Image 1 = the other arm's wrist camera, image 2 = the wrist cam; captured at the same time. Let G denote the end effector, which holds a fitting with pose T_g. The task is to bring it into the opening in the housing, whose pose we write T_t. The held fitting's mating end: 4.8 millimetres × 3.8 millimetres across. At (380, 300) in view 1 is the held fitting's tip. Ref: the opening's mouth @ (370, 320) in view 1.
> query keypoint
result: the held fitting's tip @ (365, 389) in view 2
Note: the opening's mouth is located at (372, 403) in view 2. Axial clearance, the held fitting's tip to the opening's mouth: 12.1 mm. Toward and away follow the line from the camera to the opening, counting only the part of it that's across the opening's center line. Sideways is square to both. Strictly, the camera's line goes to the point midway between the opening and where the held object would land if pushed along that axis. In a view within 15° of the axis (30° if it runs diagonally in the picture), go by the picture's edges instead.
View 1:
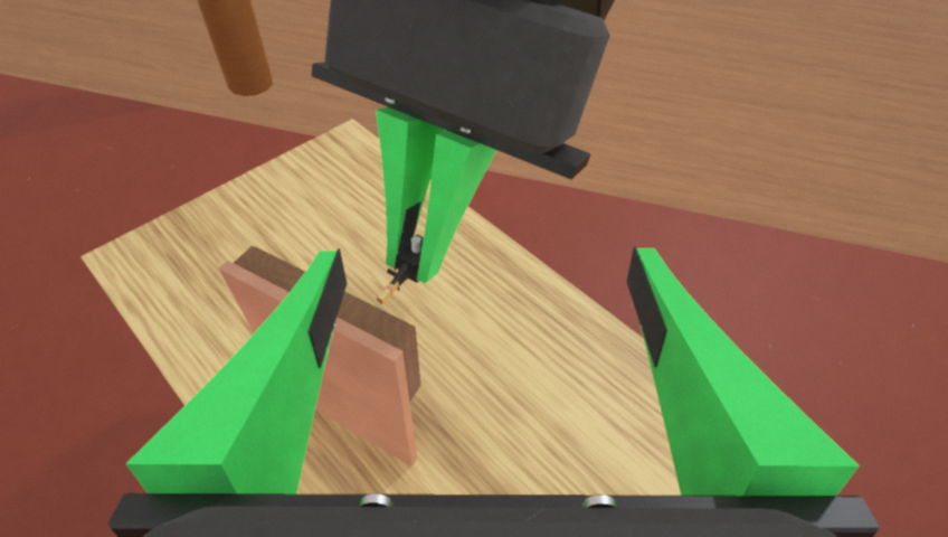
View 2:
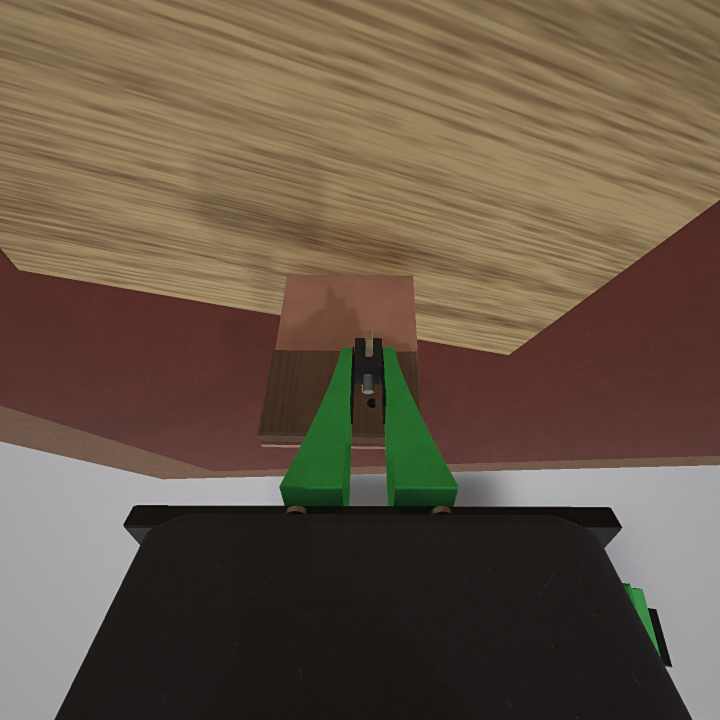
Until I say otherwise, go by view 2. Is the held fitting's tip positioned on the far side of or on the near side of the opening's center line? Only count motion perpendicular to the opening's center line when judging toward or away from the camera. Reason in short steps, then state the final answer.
View 2: tip at (365, 389), opening at (372, 403)
View 1: tip at (380, 300), opening at (370, 320)
Let g be the gap along the axis, d the offset away from view 2's camera, and s the offset to the right in view 2
s ≈ -3.3 mm
In view 2 it looks 6.7 mm out along the axis: 0.36 g + 0.93 d + 0.02 s = 6.7
In view 1 it looks 9.7 mm out along the axis: 0.92 g - 0.35 d + 0.16 s = 9.7
Solving: g = 12.1 mm, d = 2.6 mm
So: far side
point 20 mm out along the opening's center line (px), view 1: (395, 288)
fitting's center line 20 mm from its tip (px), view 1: (405, 271)
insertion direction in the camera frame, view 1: [-0.48, 0.68, -0.56]
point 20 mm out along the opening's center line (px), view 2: (372, 387)
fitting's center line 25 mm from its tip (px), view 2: (367, 366)
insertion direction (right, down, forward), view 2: [0.02, 0.47, 0.88]
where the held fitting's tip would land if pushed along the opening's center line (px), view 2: (366, 398)
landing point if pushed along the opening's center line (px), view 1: (364, 320)
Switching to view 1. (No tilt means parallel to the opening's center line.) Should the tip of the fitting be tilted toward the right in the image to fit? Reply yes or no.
yes
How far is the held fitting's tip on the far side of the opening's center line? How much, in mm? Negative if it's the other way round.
3.7
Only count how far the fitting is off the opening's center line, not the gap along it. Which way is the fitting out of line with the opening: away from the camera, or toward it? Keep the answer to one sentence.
It is out of line away from the camera.
